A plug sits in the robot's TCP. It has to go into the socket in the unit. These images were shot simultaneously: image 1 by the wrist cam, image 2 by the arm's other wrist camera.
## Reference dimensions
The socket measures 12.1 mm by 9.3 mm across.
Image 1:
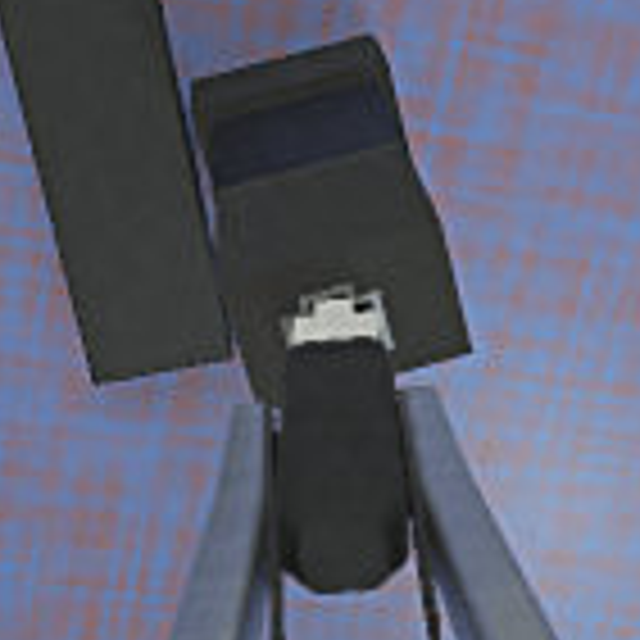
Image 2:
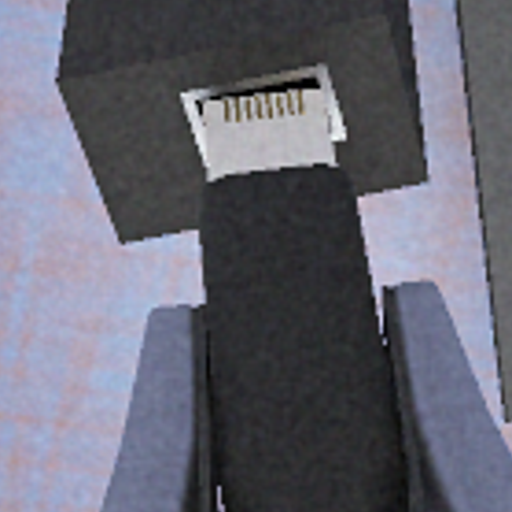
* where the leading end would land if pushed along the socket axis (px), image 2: (264, 116)
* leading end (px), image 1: (337, 335)
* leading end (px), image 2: (264, 120)
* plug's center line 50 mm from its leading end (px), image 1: (343, 530)
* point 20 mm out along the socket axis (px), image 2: (265, 254)
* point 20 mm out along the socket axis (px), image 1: (351, 398)
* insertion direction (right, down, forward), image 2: [-0.07, -0.60, 0.80]
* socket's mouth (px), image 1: (337, 333)
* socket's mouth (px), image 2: (264, 116)
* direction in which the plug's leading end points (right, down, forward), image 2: [-0.15, -0.60, 0.79]
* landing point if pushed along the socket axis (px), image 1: (337, 333)
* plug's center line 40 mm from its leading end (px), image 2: (305, 425)
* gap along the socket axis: 1 mm
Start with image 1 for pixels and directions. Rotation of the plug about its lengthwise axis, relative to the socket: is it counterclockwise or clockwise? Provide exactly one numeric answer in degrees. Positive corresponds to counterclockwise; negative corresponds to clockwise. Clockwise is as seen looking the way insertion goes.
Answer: -10
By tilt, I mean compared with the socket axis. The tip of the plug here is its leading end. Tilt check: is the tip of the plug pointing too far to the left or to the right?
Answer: right
